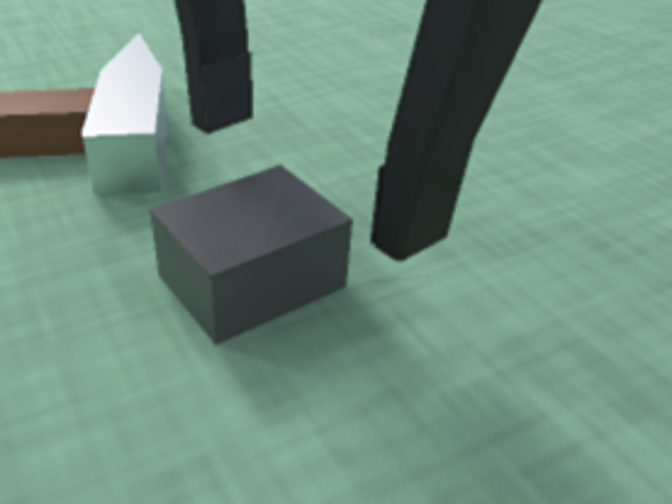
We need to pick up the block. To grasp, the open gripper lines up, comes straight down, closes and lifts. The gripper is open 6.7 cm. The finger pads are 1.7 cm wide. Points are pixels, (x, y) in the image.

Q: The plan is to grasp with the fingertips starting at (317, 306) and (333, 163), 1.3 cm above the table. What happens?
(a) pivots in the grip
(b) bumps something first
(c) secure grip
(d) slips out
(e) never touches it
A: d
